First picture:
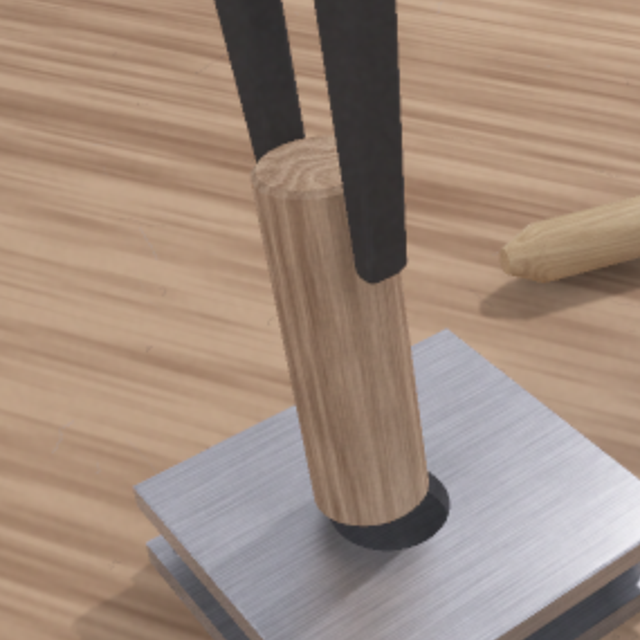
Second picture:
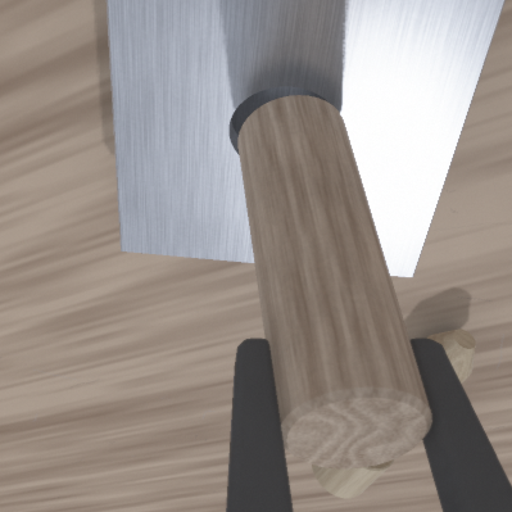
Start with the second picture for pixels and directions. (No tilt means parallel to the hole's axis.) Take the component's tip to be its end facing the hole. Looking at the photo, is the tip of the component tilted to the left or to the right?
To the left.

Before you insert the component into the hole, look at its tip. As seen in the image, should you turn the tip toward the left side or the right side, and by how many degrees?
The right side, 8 degrees

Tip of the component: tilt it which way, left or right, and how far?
8° to the right

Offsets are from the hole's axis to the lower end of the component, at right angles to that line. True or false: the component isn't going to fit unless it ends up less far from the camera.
False

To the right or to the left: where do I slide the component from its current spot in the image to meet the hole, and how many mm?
To the left, 1.3 mm
